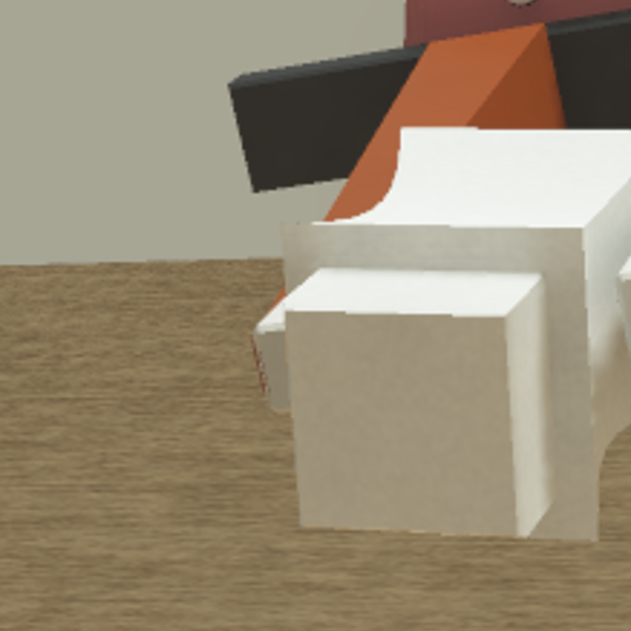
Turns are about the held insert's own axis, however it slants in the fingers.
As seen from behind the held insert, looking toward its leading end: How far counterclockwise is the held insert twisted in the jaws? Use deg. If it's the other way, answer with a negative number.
8.8

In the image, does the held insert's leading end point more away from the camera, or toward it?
toward

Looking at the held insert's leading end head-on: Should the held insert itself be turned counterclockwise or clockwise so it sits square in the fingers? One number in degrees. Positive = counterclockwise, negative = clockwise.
8.8

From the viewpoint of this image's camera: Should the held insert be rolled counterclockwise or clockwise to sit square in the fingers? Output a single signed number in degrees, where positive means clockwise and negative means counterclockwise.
-8.8

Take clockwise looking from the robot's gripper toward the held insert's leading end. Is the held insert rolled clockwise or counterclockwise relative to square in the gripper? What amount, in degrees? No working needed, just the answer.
counterclockwise, 8.8°
